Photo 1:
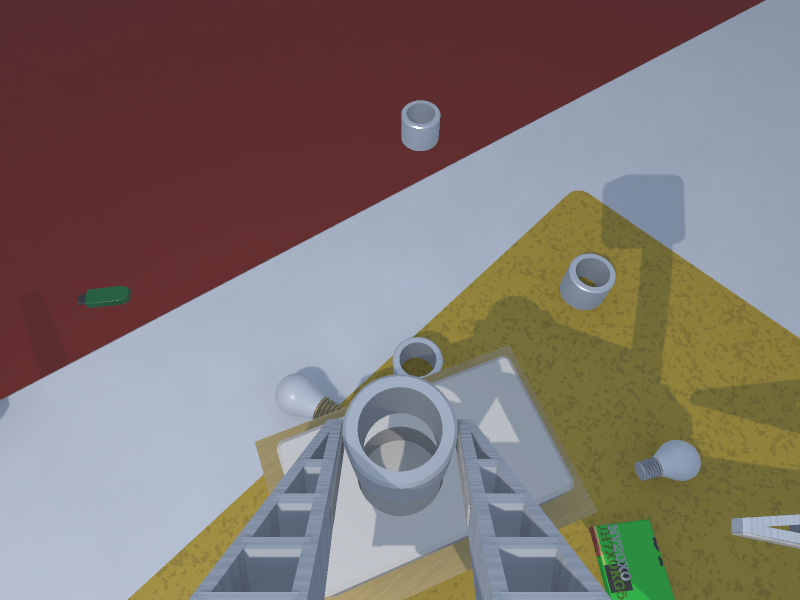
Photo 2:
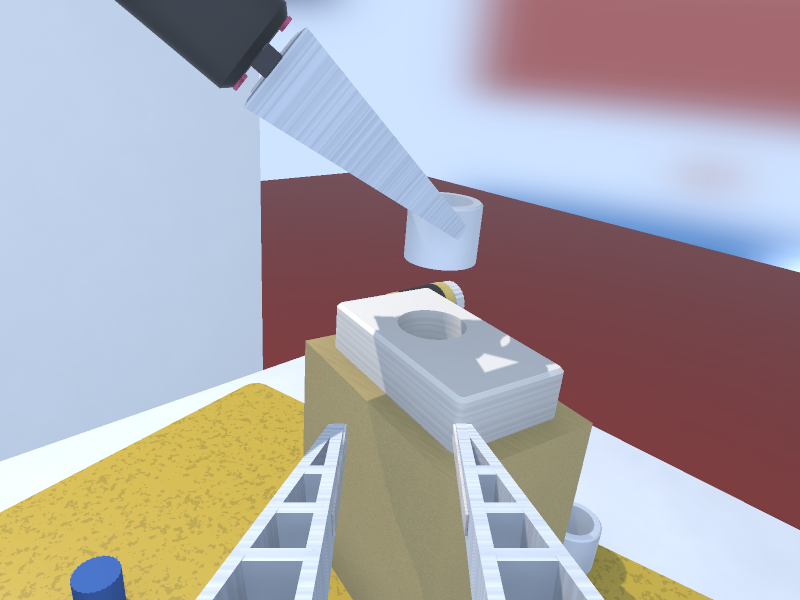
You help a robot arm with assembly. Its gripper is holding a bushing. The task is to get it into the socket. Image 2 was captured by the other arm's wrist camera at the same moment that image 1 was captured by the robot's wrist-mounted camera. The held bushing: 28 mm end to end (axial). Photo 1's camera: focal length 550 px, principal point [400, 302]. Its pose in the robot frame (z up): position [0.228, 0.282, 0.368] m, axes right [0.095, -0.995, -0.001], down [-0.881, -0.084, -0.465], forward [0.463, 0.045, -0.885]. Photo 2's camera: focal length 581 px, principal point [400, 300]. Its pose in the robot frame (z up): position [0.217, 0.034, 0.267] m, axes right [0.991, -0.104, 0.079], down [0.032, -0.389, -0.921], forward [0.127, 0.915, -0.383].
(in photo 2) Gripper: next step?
It's lined up and straight, so guide it straight in.
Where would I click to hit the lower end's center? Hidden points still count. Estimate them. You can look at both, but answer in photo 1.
[400, 449]
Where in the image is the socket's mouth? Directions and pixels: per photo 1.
[400, 469]
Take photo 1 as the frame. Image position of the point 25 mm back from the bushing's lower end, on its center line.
[400, 430]
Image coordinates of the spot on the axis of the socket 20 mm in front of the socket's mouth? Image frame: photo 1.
[400, 458]
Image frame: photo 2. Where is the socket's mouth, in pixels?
[432, 324]
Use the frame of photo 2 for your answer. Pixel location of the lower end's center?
[439, 258]
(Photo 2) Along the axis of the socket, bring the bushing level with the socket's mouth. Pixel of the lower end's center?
[432, 324]
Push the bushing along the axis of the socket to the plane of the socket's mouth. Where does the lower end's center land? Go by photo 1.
[400, 469]
